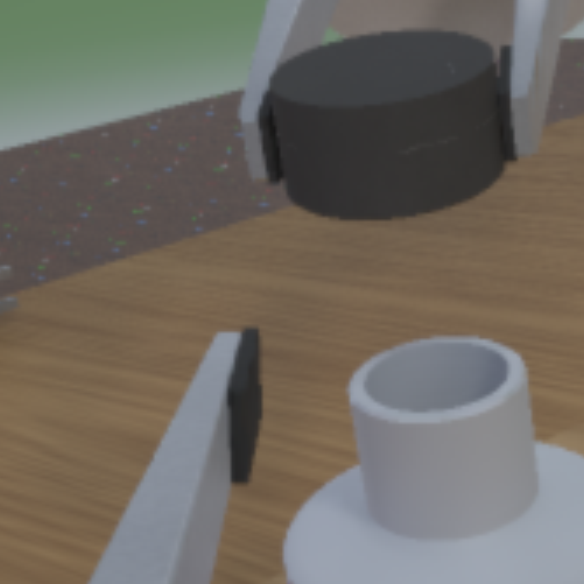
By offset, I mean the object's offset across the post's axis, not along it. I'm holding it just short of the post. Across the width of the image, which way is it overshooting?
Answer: To the left.
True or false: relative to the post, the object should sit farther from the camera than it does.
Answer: False
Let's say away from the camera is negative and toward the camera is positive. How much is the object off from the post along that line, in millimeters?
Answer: -6 mm
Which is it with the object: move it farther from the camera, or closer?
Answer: Move it closer to the camera, 6 mm.
